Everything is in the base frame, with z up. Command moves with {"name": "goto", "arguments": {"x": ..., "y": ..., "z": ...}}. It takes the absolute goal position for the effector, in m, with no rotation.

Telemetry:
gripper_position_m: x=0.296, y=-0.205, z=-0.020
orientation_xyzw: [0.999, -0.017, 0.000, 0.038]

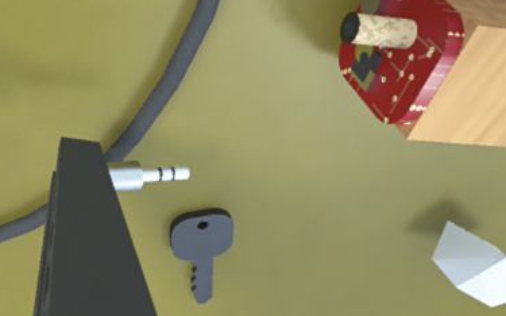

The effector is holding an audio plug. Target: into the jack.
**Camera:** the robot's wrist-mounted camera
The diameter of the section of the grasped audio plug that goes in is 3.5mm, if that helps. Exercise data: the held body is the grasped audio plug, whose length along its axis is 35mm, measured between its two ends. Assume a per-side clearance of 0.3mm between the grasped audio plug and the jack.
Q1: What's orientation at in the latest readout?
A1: [0.999, -0.017, 0.000, 0.038]
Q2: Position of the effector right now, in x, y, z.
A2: x=0.296, y=-0.205, z=-0.020
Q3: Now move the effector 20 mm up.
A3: {"name": "goto", "arguments": {"x": 0.296, "y": -0.205, "z": 0.000}}
